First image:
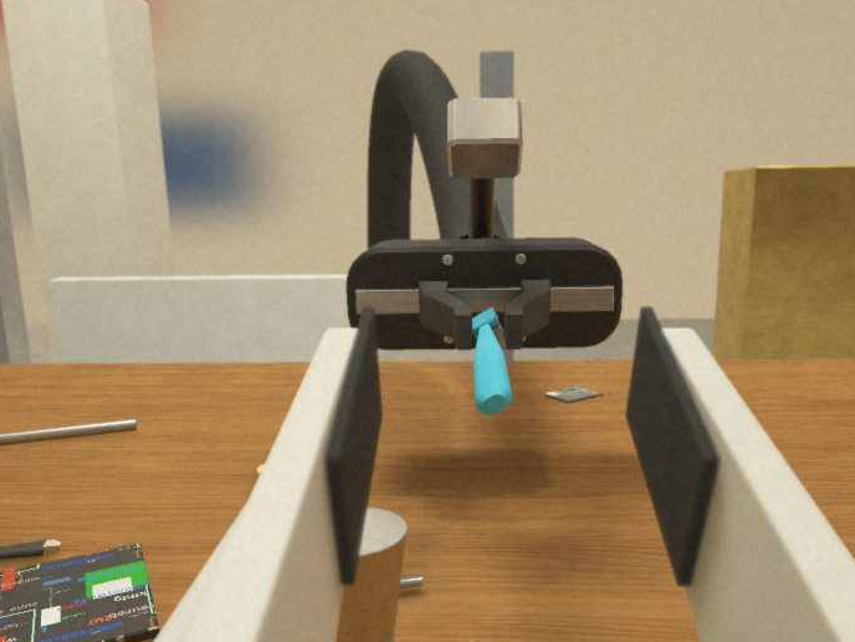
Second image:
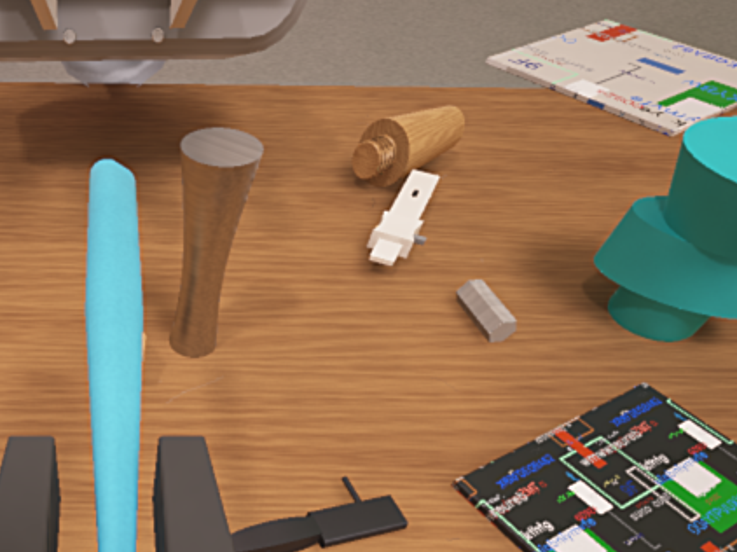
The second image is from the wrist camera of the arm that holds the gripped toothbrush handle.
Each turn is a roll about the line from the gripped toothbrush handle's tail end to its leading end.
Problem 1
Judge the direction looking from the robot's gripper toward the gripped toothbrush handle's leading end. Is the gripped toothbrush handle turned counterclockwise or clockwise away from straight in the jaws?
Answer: Clockwise

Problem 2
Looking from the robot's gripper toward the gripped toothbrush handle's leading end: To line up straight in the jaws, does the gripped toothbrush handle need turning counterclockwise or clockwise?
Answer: Counterclockwise

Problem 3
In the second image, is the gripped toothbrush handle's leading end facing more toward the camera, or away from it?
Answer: Away
